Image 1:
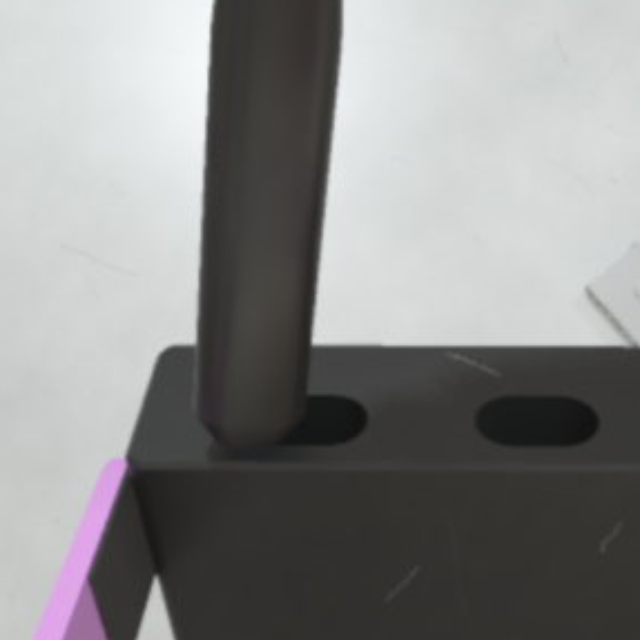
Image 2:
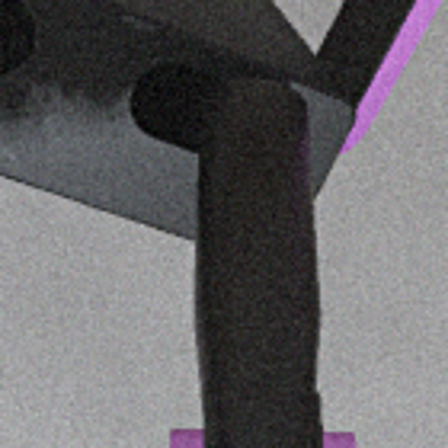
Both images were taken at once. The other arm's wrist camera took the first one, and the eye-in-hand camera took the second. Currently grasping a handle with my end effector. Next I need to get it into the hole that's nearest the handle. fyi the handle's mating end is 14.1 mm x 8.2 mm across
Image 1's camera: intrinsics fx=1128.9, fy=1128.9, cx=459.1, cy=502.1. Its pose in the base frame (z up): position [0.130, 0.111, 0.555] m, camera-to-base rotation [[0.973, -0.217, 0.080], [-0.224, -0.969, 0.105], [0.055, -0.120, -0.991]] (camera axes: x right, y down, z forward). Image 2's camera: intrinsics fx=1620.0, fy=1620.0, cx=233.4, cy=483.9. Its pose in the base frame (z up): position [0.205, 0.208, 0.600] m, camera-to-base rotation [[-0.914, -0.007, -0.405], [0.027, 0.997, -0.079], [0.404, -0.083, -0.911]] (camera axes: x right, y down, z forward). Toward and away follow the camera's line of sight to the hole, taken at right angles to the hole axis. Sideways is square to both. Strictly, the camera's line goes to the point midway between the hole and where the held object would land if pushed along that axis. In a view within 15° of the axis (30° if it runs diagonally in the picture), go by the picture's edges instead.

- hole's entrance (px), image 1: (305, 419)
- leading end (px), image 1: (247, 437)
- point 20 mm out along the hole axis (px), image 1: (291, 290)
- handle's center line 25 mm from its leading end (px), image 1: (261, 250)
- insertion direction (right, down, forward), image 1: [-0.01, 0.72, 0.69]
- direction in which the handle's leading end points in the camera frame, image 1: [-0.16, 0.84, 0.51]
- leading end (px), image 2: (254, 95)
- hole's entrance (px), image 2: (189, 109)
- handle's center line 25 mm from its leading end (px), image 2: (255, 198)
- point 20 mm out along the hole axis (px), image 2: (224, 171)
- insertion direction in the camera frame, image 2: [-0.23, -0.56, 0.80]
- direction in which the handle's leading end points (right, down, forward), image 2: [0.00, -0.67, 0.74]
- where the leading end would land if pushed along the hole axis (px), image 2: (252, 92)
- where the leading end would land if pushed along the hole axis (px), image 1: (248, 445)
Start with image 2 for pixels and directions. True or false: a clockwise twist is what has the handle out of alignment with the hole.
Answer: False
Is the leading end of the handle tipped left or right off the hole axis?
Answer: right
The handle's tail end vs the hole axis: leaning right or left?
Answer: left
